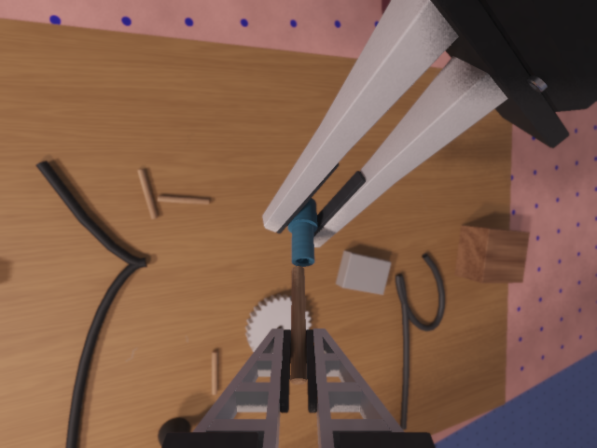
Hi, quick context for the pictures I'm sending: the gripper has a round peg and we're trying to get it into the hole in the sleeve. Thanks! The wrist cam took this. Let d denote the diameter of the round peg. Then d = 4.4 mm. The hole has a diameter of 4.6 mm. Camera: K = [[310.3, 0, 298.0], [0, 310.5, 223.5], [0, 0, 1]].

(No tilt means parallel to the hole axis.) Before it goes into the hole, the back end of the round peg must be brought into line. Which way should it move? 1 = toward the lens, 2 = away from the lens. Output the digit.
2
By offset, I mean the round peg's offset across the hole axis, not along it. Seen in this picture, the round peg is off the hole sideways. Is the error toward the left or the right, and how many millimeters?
Toward the left, 1.7 mm
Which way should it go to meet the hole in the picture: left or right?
Right
